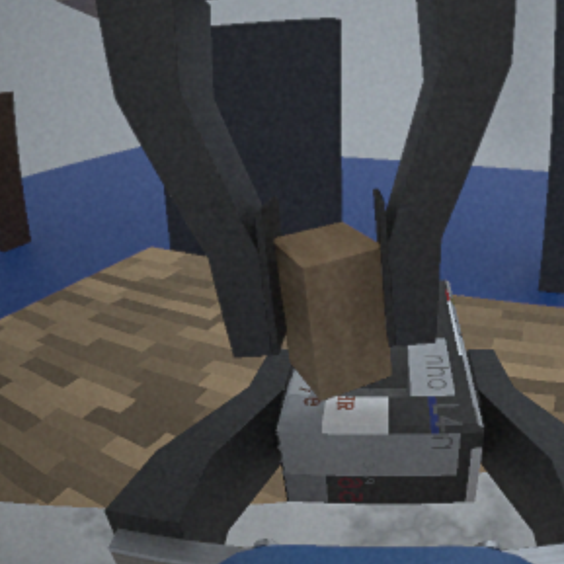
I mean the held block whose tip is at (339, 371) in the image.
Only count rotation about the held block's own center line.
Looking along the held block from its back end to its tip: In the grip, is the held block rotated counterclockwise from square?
Yes
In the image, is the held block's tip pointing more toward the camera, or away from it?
Away
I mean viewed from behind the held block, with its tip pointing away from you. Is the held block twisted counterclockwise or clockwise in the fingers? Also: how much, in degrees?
27 degrees counterclockwise
